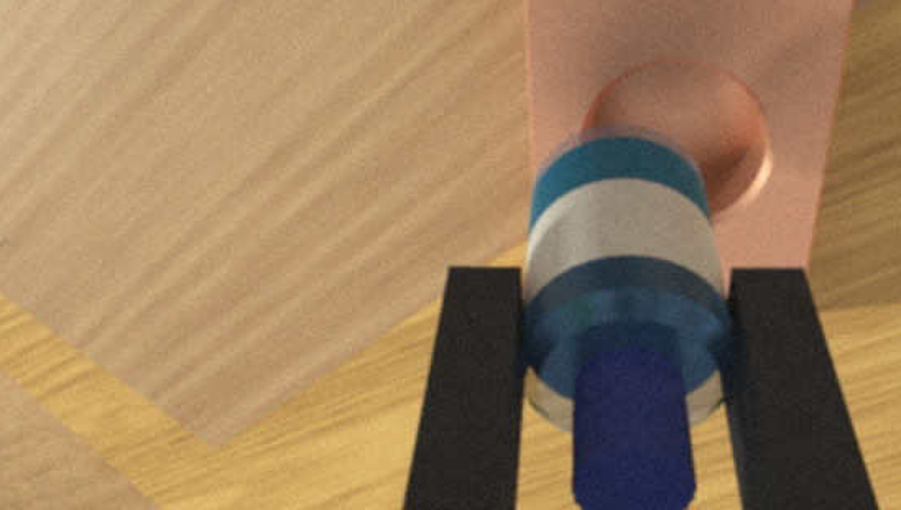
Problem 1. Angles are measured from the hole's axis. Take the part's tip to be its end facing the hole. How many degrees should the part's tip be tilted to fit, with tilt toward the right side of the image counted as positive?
6°
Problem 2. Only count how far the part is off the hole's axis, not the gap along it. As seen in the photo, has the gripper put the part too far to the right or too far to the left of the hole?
It has put it too far to the left.
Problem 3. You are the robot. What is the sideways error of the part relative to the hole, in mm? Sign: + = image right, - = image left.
-7.1 mm
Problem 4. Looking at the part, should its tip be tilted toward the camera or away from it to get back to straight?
away
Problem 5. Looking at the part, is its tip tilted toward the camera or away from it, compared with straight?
toward
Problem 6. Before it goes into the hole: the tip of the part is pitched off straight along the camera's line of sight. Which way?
Toward the lens
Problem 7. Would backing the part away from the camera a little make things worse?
No
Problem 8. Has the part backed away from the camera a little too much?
No
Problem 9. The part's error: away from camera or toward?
Toward the camera.
